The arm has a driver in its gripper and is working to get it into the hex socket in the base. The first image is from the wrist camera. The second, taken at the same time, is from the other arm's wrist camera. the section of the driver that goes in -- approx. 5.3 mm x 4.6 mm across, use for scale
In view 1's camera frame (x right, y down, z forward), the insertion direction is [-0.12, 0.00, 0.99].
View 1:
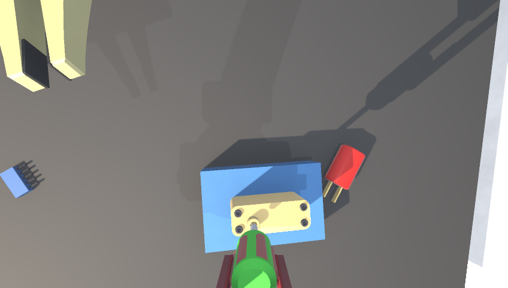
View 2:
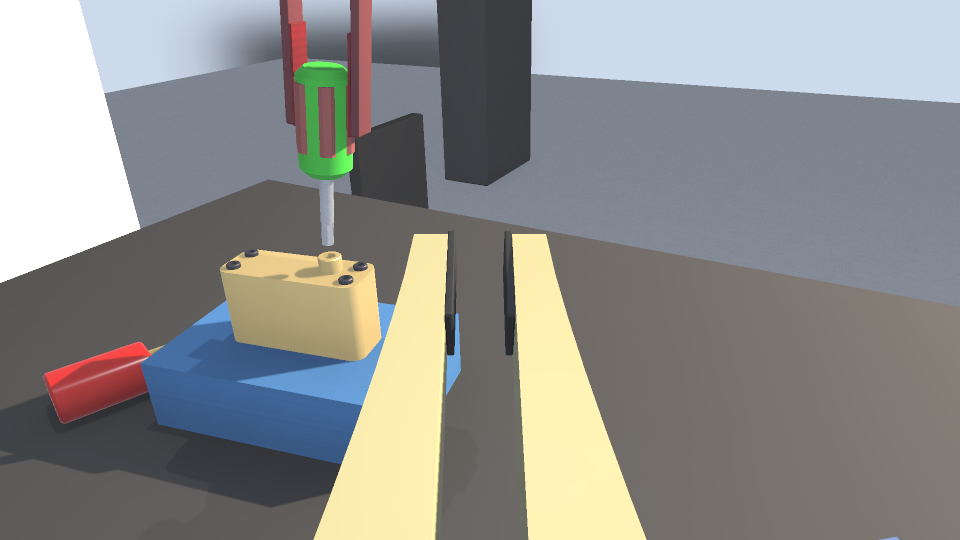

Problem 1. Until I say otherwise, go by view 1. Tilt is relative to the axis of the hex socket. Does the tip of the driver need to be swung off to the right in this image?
No.
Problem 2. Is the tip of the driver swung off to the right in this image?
Yes.
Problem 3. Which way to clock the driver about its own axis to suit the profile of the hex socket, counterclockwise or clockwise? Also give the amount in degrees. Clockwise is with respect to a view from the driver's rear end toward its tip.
Unclear from this view: somewhere between 5° clockwise and 29° counterclockwise. A closer look or another angle would help.
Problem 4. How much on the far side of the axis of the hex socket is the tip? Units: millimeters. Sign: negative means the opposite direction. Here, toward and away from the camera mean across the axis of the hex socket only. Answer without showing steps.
-0.6
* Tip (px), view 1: (254, 226)
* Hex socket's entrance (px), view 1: (253, 224)
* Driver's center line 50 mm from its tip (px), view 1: (254, 261)
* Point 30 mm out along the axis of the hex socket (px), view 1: (259, 241)
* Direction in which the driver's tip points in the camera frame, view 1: [0.00, 0.00, 1.00]
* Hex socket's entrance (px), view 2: (329, 255)
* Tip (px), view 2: (327, 243)
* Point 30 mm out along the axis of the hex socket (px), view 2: (319, 185)
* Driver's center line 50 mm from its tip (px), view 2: (324, 122)
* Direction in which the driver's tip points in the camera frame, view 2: [-0.09, 0.88, 0.47]
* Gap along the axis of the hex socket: 5.6 mm
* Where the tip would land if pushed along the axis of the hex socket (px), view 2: (329, 256)
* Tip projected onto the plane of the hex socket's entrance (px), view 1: (253, 224)
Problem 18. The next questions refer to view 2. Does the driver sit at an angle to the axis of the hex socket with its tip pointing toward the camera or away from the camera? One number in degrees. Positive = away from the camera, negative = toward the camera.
+4
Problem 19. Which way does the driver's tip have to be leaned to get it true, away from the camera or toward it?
Toward
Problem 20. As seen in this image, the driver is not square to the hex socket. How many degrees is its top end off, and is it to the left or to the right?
5 degrees, to the right
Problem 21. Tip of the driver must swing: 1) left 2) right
2
